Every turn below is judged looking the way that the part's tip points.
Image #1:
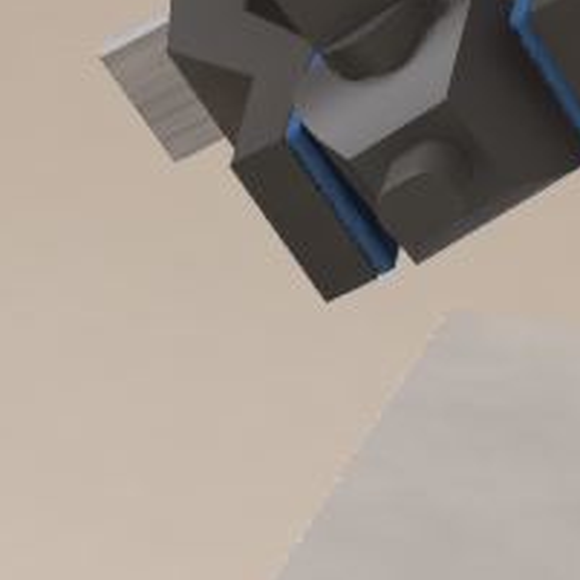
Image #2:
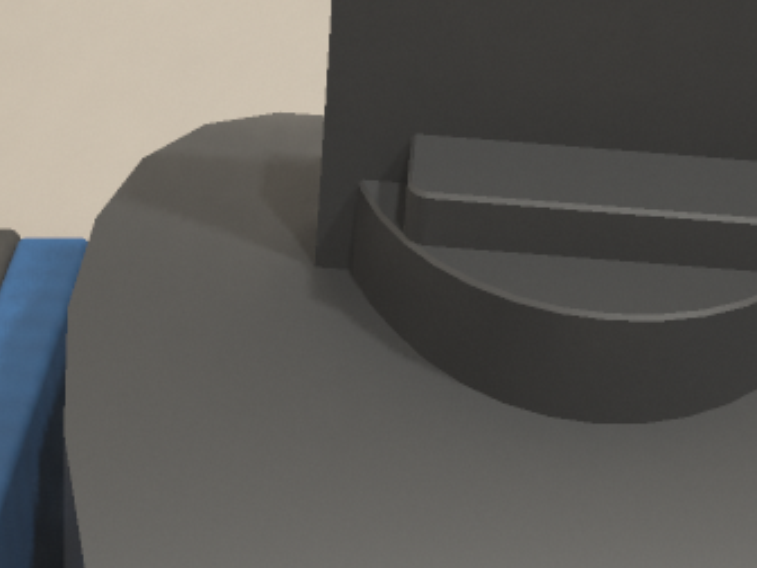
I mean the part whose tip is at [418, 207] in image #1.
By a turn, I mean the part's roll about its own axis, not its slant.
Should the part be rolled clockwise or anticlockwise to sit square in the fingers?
anticlockwise

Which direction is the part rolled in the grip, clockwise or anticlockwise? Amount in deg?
5° clockwise

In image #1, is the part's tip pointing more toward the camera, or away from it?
toward
